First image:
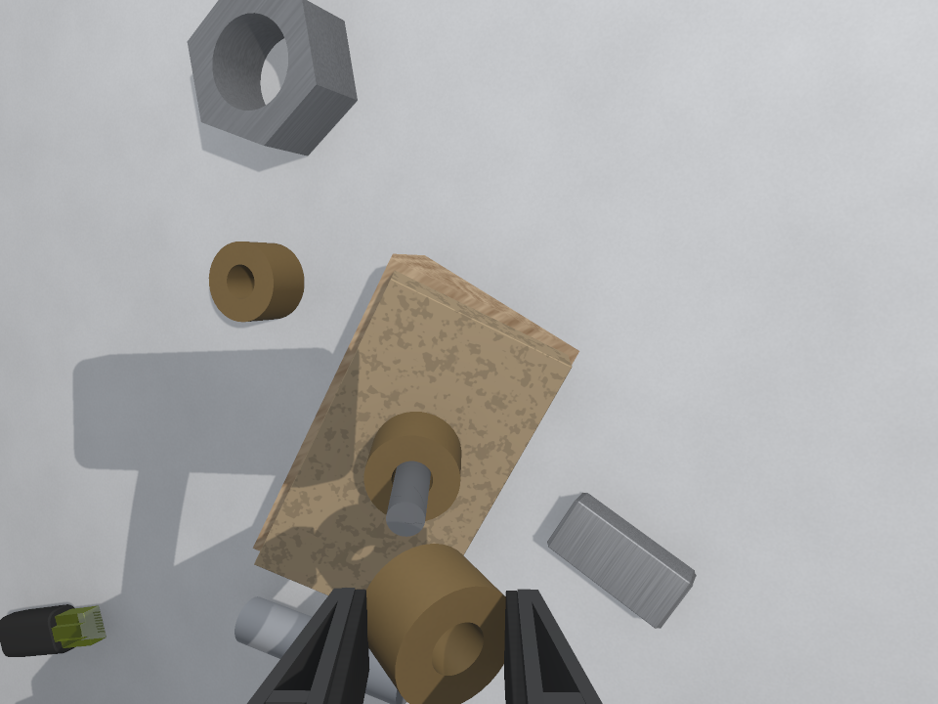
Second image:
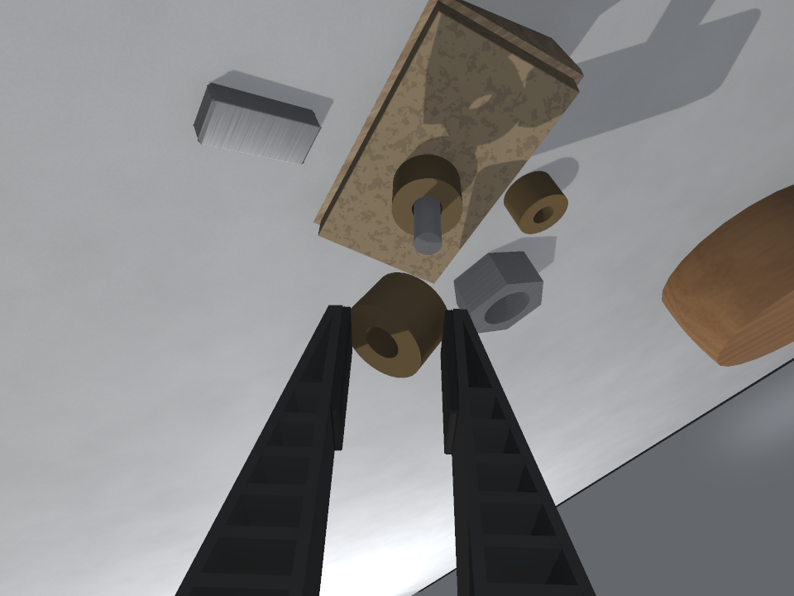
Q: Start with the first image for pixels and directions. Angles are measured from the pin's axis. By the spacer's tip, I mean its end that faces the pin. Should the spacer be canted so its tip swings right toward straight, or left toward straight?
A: Right
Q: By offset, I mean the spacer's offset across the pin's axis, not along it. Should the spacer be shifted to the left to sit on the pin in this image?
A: Yes
